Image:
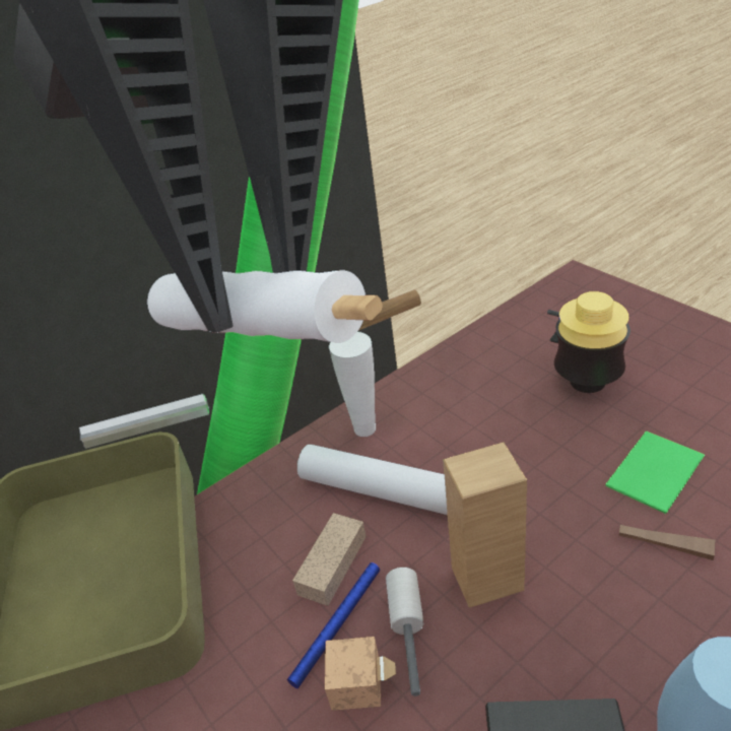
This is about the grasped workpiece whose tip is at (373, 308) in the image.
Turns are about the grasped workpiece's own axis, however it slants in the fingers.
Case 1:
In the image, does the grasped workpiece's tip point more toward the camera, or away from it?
toward
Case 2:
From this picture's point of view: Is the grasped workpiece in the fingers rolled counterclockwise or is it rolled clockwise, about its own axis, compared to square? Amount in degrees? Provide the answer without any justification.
counterclockwise, 17 deg
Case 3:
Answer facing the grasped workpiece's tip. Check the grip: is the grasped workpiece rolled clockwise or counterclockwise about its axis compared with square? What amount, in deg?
counterclockwise, 17 deg
